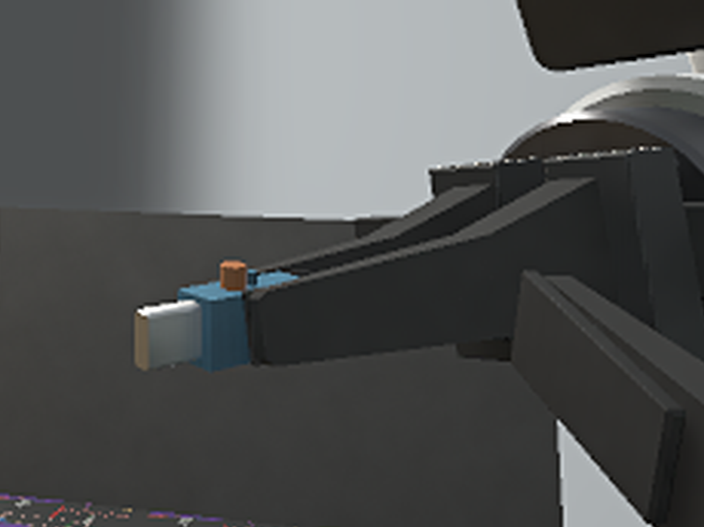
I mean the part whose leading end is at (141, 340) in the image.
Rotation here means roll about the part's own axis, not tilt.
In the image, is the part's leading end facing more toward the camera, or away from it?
Toward
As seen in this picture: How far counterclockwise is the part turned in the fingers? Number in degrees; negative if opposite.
-10.9
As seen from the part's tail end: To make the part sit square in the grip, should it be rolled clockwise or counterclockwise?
Clockwise
